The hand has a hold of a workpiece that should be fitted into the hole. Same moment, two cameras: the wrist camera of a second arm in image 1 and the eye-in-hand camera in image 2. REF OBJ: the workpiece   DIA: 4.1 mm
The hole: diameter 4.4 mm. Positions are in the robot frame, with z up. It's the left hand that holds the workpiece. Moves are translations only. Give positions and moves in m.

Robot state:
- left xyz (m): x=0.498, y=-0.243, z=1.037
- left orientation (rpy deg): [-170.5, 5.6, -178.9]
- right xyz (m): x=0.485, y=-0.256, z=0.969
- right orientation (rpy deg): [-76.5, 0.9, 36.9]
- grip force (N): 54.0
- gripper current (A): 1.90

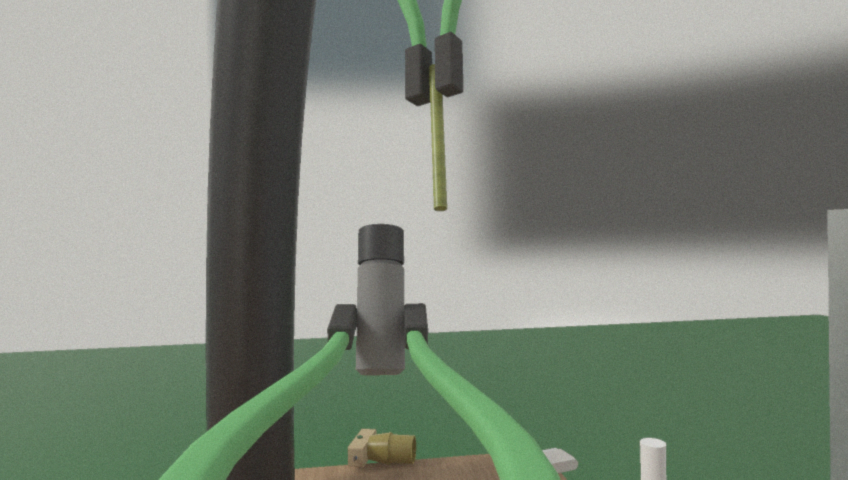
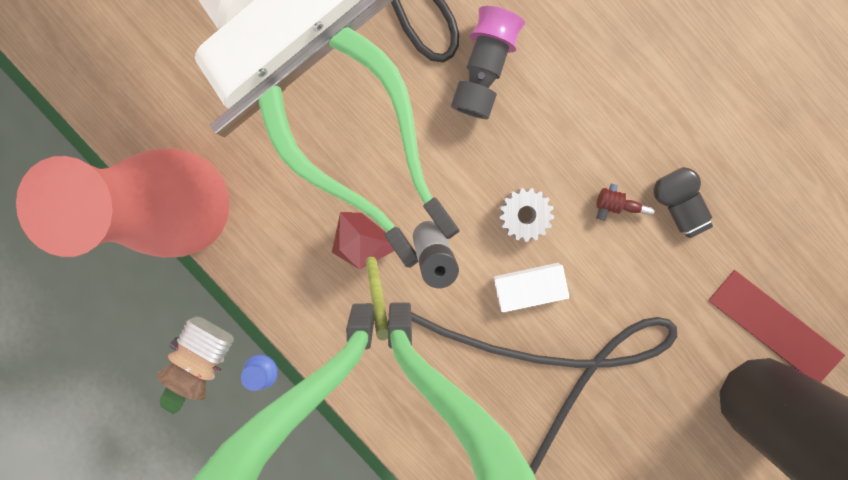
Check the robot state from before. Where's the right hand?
x=0.485, y=-0.256, z=0.969
